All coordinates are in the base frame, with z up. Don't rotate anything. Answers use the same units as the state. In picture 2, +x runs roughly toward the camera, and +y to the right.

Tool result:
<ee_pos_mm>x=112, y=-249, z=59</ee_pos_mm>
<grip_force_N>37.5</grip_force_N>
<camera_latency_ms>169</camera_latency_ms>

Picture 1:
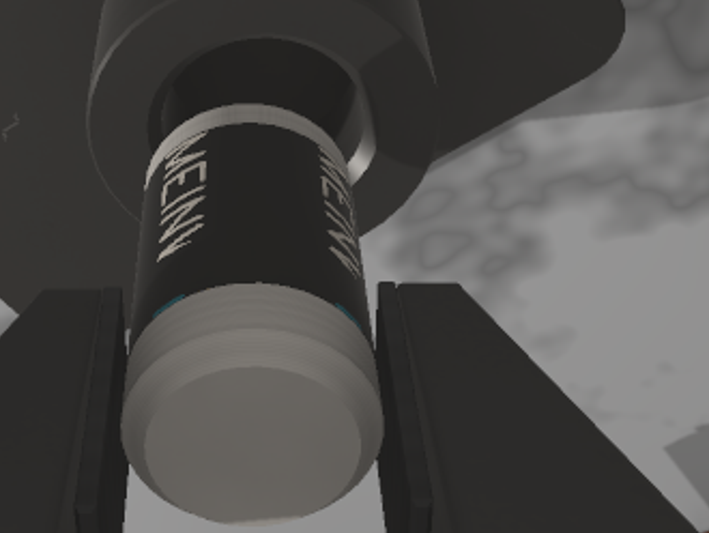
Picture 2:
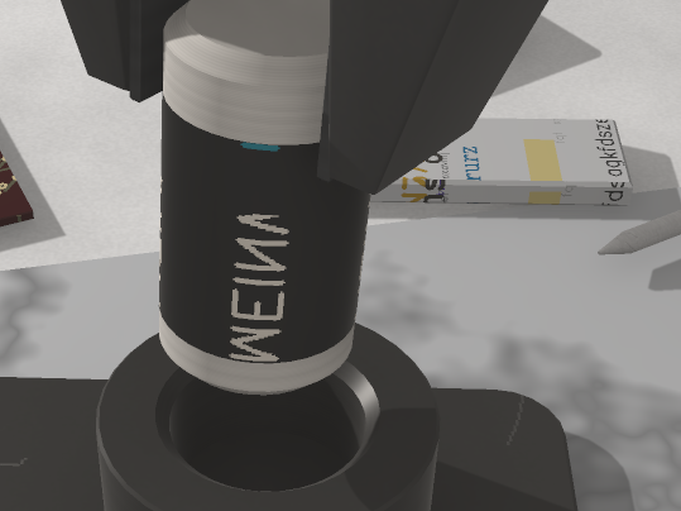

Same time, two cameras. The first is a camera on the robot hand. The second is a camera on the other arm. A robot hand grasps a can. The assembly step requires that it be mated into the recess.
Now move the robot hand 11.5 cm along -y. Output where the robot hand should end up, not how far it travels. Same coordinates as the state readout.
x=112, y=-364, z=59
